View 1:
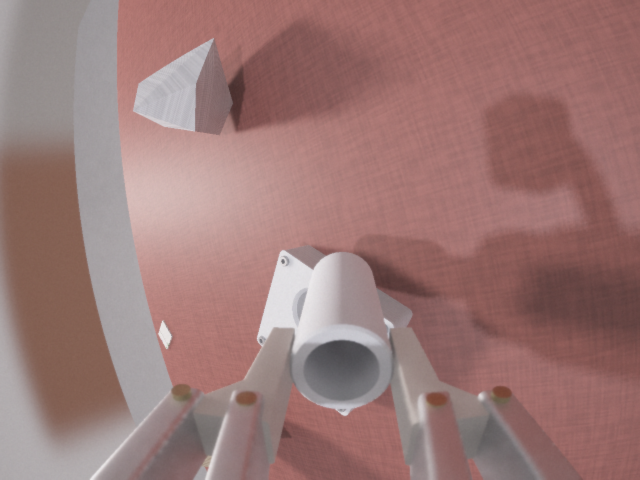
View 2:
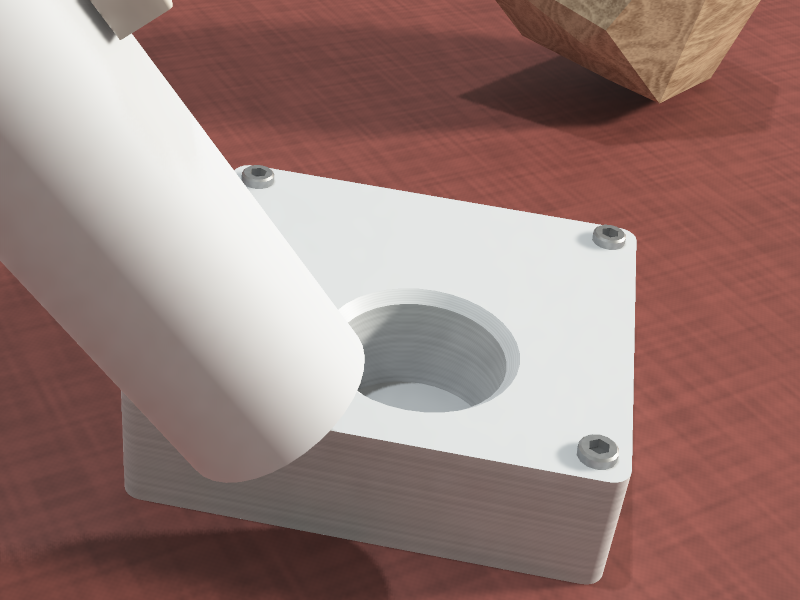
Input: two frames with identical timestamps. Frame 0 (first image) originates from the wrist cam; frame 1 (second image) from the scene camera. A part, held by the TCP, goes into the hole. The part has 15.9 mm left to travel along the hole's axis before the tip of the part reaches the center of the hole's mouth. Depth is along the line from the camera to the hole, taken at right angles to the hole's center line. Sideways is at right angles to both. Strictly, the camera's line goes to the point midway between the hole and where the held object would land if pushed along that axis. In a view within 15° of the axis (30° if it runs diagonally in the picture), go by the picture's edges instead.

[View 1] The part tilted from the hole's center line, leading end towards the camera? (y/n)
no

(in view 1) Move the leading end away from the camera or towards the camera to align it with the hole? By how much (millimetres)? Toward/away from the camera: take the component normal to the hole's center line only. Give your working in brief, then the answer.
View 1: leading end at (342, 282), hole at (314, 315)
View 2: leading end at (274, 398), hole at (421, 346)
Let g be the gap along the axis, d the offset away from view 1's camera, and s the offset downward in view 1
s ≈ -9.9 mm
In view 1 it looks -18.4 mm out along the axis: 0.69 g + 0.72 d + 0.03 s = -18.4
In view 2 it looks -19.3 mm across the axis (right is positive): 0.66 d - 0.75 s = -19.3
Solving: g = 16.0 mm, d = -40.5 mm
=> away, 40.5 mm

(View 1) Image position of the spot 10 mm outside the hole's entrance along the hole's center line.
(302, 321)

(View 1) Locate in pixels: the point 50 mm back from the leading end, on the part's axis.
(342, 335)

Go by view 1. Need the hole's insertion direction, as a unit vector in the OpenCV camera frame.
[0.61, -0.13, 0.78]

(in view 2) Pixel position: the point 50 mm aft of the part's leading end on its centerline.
(47, 127)

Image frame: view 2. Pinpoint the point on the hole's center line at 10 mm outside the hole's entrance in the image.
(428, 299)

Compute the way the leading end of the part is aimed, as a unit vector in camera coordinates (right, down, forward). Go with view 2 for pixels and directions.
[0.48, 0.68, 0.56]

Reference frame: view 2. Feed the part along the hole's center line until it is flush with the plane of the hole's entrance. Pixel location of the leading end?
(269, 480)

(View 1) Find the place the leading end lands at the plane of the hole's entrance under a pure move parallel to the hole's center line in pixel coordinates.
(360, 275)

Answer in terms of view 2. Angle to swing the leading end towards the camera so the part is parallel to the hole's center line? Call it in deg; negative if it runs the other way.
5
